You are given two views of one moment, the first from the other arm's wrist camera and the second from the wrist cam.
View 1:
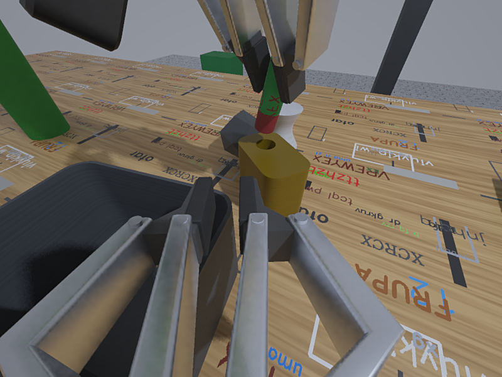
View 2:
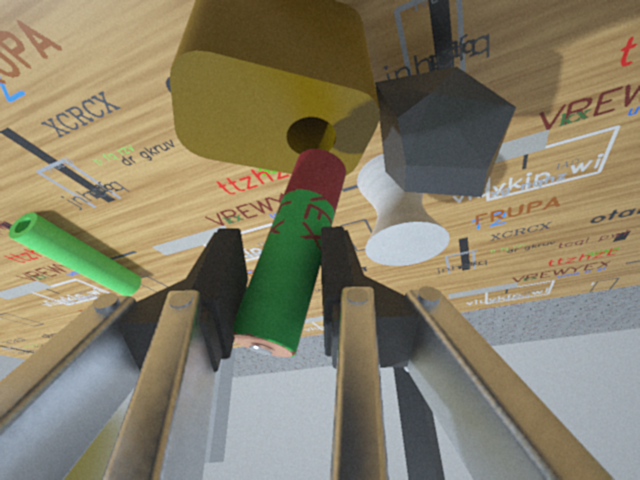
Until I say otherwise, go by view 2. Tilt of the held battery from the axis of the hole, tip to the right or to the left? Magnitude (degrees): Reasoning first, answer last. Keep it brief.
Tip at (321, 168)
50 mm back along its center line: (279, 294)
If it were straight, that would be at (326, 298)
The difference has a component of 47.6 px to the left
At about 3.55 px/mm, that's 47.6 / 3.55 = 13.4 mm
Its rear end leans asin(13.4 / 50) = 16° that way, so its tip points to the right
Final answer: Right, 16°
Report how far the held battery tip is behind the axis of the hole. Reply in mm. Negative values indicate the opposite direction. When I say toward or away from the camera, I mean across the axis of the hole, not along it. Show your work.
View 2: tip at (321, 168), hole at (311, 138)
View 1: tip at (264, 127), hole at (265, 144)
Let g be the gap along the axis, d the offset away from view 2's camera, and s the offset to the right in view 2
s ≈ 3.4 mm
In view 2 it looks 10.3 mm out along the axis: 0.65 g + 0.76 d - 0.02 s = 10.3
In view 1 it looks -2.3 mm across the axis (right is positive): 0.69 d - 0.72 s = -2.3
Solving: g = 15.7 mm, d = 0.2 mm
Final answer: 0.2
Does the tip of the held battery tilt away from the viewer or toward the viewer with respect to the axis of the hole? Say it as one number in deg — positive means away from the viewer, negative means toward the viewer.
-1
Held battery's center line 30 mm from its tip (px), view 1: (273, 96)
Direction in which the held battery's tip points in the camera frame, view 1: [-0.19, 0.57, 0.80]
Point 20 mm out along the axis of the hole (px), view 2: (312, 176)
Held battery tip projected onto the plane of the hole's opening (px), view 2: (320, 138)
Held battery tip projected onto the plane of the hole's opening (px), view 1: (263, 142)
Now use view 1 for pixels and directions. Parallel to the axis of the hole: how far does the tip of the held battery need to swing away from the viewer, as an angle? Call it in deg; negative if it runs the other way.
-10
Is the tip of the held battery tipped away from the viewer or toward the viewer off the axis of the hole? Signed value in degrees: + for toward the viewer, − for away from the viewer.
-10
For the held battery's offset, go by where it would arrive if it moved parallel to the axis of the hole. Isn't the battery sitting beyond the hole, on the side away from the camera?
Yes
